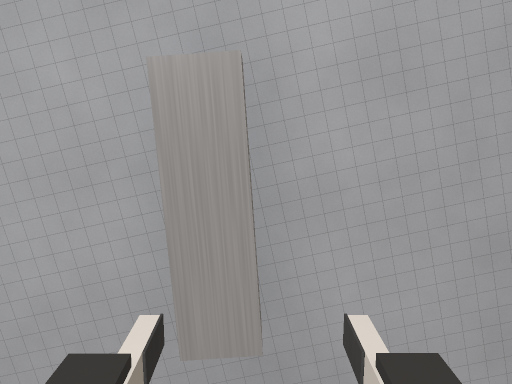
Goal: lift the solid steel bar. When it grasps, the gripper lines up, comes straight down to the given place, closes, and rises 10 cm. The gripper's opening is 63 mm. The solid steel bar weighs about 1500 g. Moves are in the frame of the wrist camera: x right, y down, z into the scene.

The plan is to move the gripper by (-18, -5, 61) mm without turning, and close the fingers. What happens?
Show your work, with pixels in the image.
Open fingertips: (155, 278) and (281, 278)
Their height above the table: 22 mm
Way in: clear.
The fingers overlap it by 9 mm from their tips.
Width at the pads: 41 mm
Once gripped, the pads press on it about 5° from head-on.
Weight: about 1500 g
Center of mass: (211, 208), 34 mm horizontally from the middle of where it's gripped
That's more twist than the pads can resist.
Answer: It swings in the fingers, since they grip too far from its center of mass.

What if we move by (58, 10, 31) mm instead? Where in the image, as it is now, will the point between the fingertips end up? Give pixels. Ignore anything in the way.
(390, 328)

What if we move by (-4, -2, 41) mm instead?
(245, 294)

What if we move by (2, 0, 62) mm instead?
(257, 288)
